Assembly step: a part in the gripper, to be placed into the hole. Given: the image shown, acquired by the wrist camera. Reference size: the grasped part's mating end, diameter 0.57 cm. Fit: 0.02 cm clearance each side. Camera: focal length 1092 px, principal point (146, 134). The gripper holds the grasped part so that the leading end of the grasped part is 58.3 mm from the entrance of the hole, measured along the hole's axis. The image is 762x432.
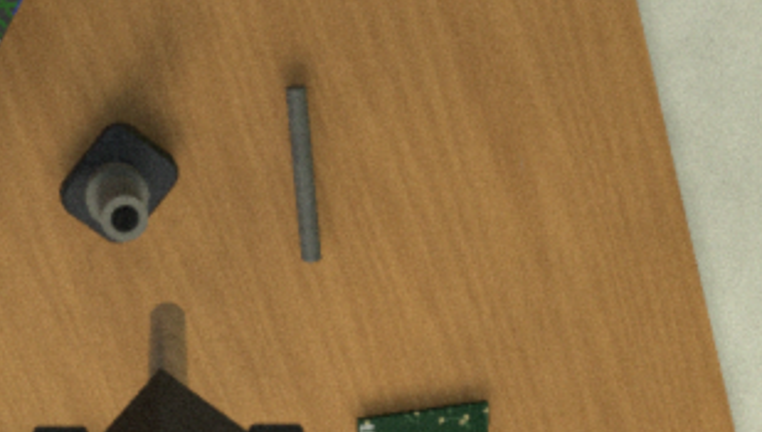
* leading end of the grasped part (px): (167, 319)
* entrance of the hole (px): (125, 218)
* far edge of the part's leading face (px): (172, 335)
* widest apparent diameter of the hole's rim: 29 px
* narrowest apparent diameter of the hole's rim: 27 px
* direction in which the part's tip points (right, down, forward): [0.01, -0.26, 0.97]
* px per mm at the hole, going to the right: 4.9
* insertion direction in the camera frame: [-0.13, -0.25, 0.96]
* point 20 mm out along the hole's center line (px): (136, 253)
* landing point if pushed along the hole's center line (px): (124, 202)
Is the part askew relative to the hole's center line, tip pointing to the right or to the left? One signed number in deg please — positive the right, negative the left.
8
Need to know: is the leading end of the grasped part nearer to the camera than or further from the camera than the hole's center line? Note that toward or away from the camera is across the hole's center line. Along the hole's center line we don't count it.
nearer
